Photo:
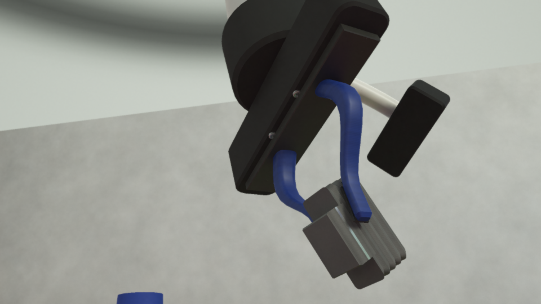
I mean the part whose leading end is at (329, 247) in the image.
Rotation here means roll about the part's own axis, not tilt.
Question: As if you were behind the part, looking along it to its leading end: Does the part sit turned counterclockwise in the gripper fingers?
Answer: Yes
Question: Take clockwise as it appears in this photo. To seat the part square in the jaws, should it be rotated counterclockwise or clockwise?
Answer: Counterclockwise
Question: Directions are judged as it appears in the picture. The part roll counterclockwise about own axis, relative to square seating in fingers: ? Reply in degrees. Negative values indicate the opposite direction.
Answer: -12.5
